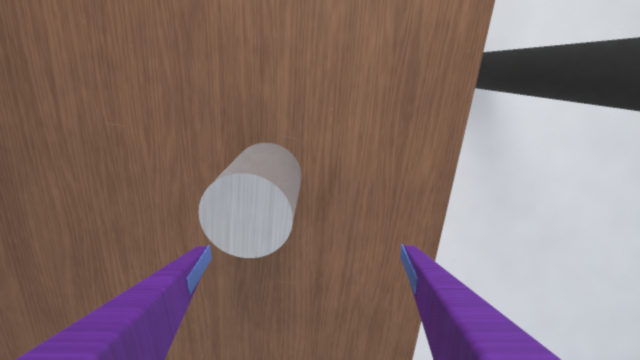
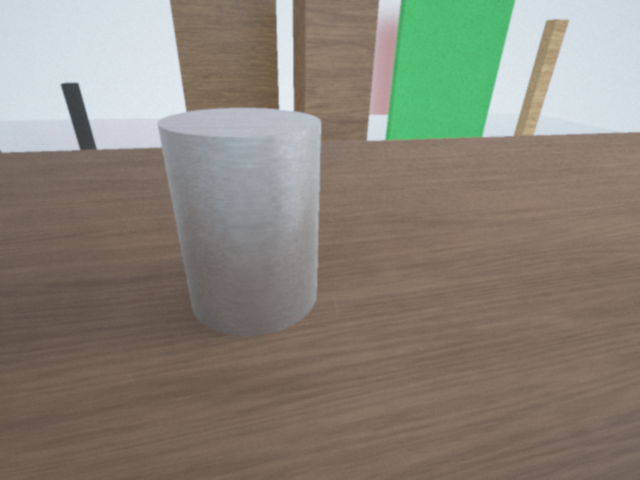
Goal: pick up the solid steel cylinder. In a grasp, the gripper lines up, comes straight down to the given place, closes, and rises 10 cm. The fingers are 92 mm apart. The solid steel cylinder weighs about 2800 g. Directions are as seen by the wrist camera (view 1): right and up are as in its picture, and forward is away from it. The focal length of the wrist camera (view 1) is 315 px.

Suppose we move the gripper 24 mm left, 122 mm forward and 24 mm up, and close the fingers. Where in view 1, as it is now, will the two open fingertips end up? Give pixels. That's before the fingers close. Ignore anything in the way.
(231, 192) and (337, 191)

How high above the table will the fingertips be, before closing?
48 mm

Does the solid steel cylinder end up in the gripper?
No
